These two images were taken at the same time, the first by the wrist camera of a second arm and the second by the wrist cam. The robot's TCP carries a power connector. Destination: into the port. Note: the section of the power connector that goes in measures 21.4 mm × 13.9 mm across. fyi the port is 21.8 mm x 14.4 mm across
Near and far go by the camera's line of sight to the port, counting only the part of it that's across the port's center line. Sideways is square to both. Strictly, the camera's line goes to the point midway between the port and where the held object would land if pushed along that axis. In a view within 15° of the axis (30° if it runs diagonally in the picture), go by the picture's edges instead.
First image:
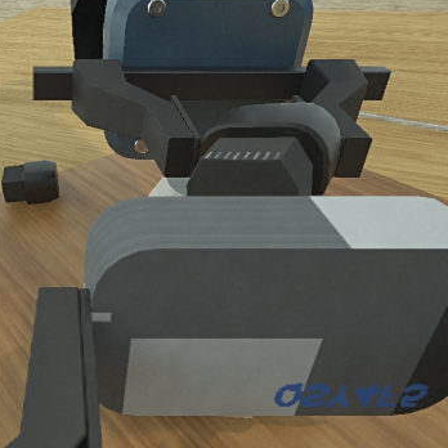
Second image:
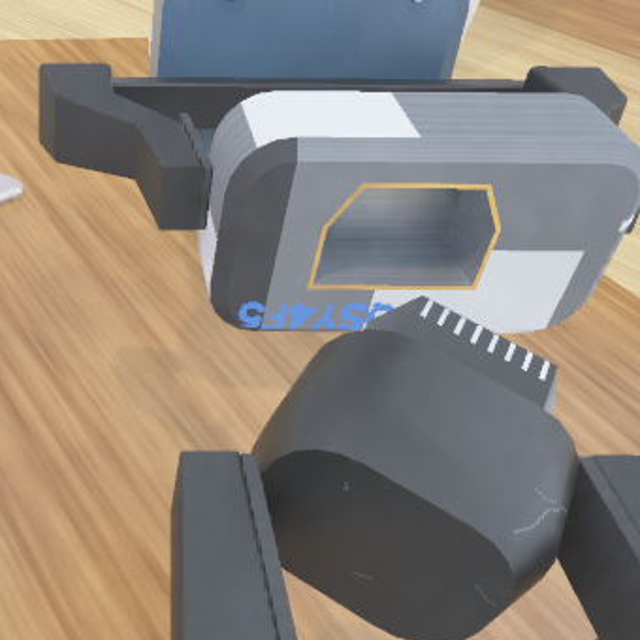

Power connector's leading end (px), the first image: [239, 194]
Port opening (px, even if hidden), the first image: [272, 264]
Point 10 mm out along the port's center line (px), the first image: [253, 232]
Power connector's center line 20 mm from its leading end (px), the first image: [267, 155]
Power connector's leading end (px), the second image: [452, 375]
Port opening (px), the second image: [408, 239]
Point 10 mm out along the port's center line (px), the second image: [431, 281]
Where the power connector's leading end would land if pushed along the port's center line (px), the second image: [387, 246]
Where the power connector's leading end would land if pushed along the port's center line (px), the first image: [285, 270]
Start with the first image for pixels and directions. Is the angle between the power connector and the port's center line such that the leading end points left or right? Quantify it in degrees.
26° left
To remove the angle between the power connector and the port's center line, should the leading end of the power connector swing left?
No
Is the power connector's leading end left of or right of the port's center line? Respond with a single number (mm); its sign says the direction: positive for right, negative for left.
1.2
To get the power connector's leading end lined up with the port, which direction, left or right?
Left
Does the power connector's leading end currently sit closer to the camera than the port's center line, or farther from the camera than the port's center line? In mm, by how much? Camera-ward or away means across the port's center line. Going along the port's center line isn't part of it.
2.4 mm farther
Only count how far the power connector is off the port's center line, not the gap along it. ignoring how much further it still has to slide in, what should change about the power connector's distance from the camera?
make it closer
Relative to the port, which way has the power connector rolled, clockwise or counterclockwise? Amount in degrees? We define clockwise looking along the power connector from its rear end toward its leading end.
13° clockwise
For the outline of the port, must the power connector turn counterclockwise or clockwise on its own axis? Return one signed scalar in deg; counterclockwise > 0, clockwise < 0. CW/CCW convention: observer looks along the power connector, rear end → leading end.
13
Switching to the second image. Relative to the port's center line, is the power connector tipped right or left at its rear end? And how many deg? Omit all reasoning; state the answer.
23° left
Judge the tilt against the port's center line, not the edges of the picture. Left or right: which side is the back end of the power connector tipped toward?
Left
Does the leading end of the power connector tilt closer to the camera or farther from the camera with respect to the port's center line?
Farther
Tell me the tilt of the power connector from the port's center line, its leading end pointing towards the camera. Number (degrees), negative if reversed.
-22
